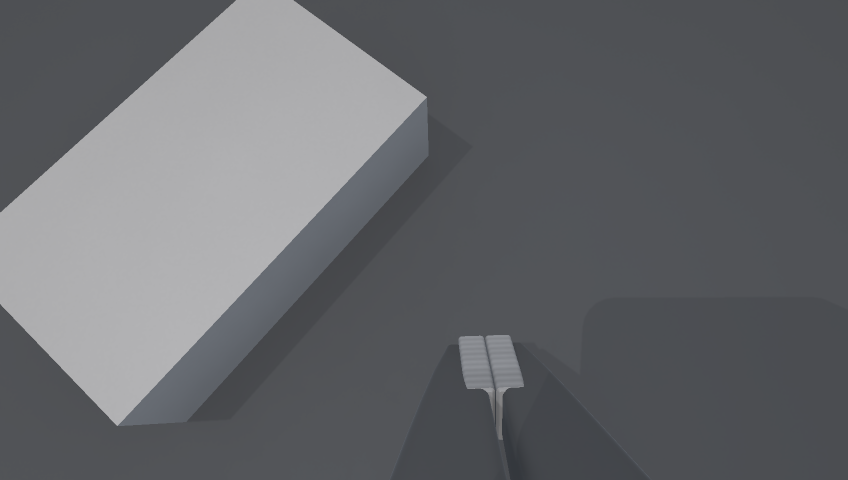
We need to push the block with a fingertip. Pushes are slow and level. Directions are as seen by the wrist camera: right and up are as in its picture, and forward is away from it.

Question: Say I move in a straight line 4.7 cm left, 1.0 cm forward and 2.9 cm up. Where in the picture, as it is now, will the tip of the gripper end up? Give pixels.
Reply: (264, 216)

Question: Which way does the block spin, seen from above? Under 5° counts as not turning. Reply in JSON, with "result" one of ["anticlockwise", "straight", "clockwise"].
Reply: {"result": "straight"}

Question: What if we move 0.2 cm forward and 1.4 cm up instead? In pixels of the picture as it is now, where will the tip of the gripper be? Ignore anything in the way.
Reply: (483, 288)

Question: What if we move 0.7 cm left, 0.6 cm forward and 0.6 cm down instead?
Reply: (446, 382)

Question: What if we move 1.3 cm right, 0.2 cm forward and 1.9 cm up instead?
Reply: (547, 262)
